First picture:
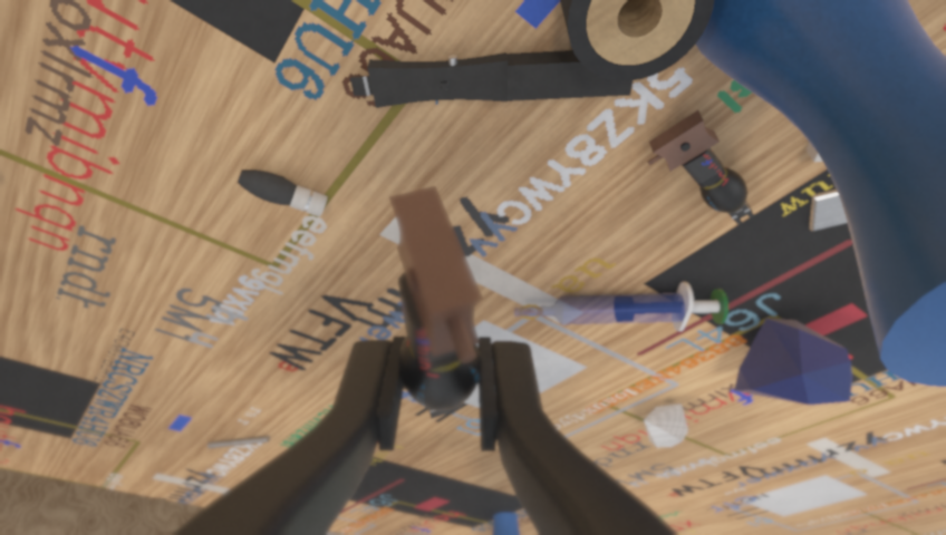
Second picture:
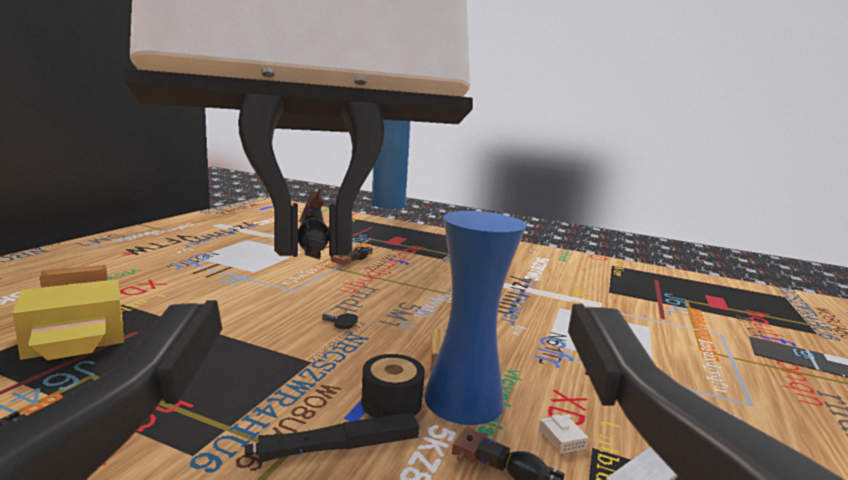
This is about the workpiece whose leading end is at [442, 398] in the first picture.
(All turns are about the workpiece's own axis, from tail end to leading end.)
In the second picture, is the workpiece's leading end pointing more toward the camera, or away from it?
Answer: toward
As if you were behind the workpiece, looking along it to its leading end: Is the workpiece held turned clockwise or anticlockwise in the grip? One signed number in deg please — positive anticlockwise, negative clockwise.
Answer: 19.4
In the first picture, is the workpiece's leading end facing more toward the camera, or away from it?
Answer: away
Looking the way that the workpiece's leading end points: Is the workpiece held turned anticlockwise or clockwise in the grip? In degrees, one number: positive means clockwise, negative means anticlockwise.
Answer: -19.4
